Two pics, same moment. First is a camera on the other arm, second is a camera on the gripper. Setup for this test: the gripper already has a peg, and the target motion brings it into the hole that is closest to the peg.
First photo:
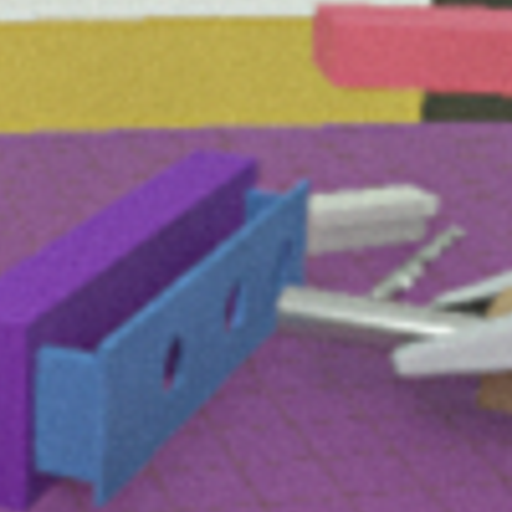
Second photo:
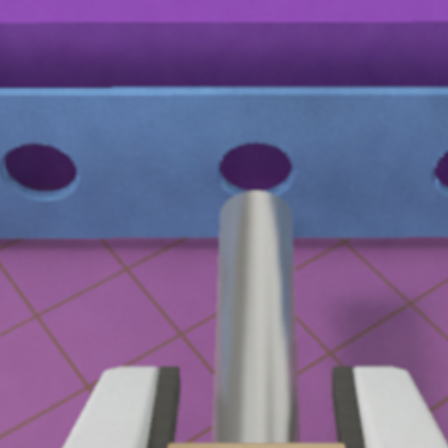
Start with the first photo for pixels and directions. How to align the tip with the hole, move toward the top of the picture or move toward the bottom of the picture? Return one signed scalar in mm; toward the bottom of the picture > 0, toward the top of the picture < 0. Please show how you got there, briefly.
Tip at [285, 311], hole at [234, 310]
Gap along the axis ≈ 10.5 mm
Pushed straight in, it lands at [234, 303]
Its miss has a component of 7.0 px toward the top of the picture
Scale that way ≈ 5.04 px/mm
Offset = 7.0 / 5.04 = 1.4 mm
So: 1.4
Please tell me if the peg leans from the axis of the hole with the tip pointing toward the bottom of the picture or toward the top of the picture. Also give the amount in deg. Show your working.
Tip at [285, 311]
20 mm back along its center line: [383, 327]
If it were straight, that would be at [383, 328]
The difference has a component of 1.2 px toward the top of the picture
At about 5.19 px/mm, that's 1.2 / 5.19 = 0.2 mm
Its back end leans asin(0.2 / 20) = 1° that way, so its tip points toward the bottom of the picture
So: down, 1°
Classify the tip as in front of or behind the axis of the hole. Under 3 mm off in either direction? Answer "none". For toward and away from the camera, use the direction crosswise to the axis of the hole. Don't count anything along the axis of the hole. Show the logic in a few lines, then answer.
The first photo: tip at [285, 311], hole at [234, 310]
The second photo: tip at [255, 217], hole at [255, 172]
Let g be the gap along the axis, d the offset away from the first photo's camera, and s the offset downward in the first photo
s ≈ -1.4 mm
In the first photo it looks 9.9 mm out along the axis: 0.95 g + 0.3 d = 9.9
In the second photo it looks 0.0 mm across the axis (right is positive): 0.93 d - 0.37 s = 0.0
Solving: g = 10.6 mm, d = -0.6 mm
So: none
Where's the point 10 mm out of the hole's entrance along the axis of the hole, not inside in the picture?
[282, 318]
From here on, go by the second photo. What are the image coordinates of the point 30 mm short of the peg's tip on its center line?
[256, 400]
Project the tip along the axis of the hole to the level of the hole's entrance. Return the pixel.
[255, 164]
